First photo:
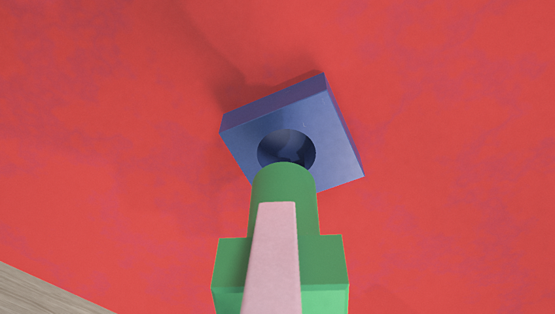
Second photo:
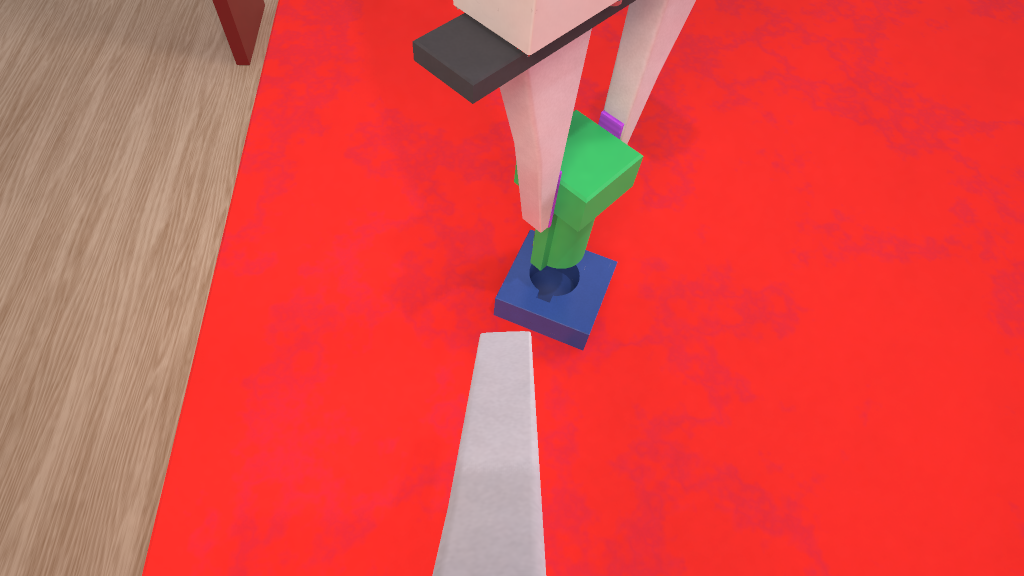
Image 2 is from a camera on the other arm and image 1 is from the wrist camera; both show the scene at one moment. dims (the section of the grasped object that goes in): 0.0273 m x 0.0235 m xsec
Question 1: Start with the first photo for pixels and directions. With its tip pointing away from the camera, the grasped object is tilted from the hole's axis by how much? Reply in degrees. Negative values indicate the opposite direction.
0
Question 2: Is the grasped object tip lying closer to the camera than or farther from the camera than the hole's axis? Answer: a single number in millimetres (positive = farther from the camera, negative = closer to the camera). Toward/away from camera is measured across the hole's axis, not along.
0.4
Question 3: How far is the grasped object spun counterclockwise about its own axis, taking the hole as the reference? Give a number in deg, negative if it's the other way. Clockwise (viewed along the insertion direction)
-22
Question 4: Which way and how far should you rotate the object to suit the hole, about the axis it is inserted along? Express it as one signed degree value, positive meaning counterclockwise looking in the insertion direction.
+22°
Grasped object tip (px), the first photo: (283, 188)
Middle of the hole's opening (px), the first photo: (286, 154)
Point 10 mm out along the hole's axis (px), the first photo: (286, 168)
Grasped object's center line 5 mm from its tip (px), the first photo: (283, 196)
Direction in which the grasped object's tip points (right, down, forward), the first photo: [0.02, -0.56, 0.83]
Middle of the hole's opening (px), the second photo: (554, 274)
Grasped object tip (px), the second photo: (558, 246)
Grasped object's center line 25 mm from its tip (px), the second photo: (567, 211)
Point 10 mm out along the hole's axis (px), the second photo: (557, 262)
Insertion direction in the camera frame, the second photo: [-0.07, 0.53, 0.85]
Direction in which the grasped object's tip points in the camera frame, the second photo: [-0.07, 0.53, 0.85]
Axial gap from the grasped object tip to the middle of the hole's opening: 21.7 mm
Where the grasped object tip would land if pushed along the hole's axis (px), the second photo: (552, 273)
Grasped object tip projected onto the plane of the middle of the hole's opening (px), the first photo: (283, 155)
